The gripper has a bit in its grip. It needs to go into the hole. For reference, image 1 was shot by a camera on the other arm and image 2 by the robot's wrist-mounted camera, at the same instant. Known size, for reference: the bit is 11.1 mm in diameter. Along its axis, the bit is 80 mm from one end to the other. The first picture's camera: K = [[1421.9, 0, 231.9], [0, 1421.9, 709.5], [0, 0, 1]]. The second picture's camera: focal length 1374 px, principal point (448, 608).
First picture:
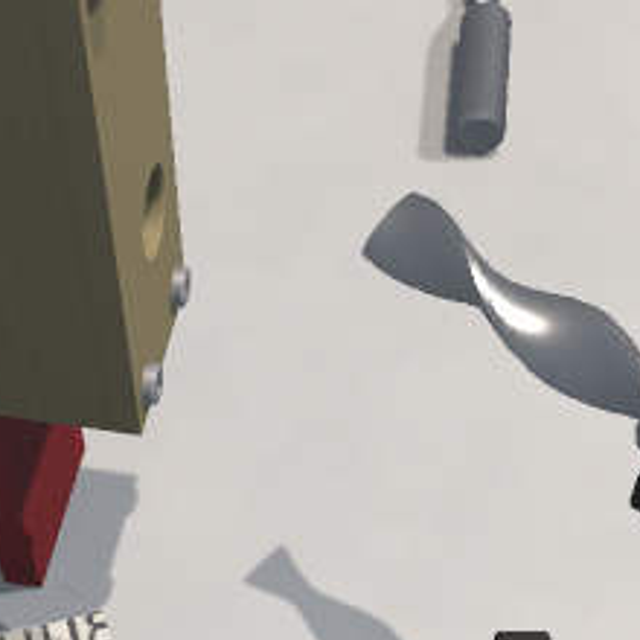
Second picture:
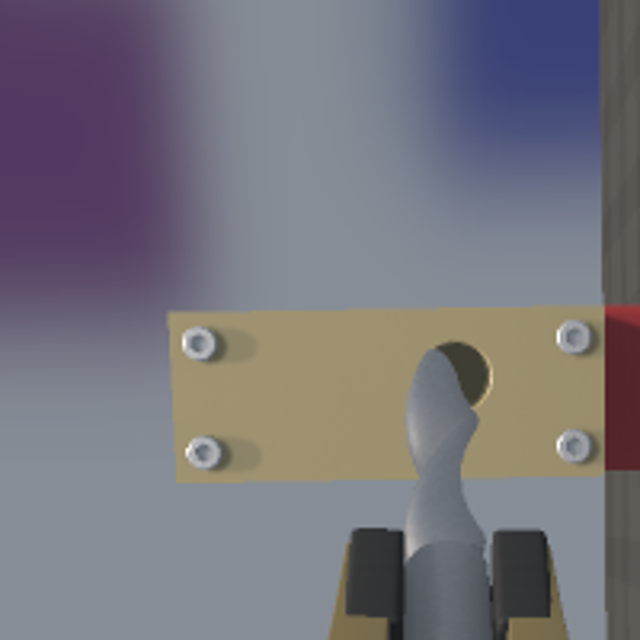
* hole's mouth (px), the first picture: (154, 212)
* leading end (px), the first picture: (389, 224)
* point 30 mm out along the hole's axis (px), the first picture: (370, 239)
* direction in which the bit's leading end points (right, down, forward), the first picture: [-0.71, -0.62, 0.34]
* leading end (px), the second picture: (441, 378)
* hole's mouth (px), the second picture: (456, 377)
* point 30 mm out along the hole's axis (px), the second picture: (460, 378)
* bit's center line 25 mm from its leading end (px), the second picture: (443, 477)
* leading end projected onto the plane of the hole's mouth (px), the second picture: (440, 376)
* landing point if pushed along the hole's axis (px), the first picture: (152, 194)

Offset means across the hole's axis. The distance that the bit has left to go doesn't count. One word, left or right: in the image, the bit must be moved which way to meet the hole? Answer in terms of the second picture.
right

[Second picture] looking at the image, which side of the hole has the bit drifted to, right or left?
left

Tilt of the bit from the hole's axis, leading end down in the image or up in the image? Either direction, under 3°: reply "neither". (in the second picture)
up

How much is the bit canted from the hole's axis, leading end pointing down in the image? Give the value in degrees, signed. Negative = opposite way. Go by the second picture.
-33

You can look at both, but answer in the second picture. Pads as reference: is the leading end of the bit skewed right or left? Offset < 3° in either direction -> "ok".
ok

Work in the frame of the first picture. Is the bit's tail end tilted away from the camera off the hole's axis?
no

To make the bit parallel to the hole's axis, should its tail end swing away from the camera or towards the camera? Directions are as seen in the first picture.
away

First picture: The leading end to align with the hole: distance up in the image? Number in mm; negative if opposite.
-2

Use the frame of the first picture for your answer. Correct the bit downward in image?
Yes
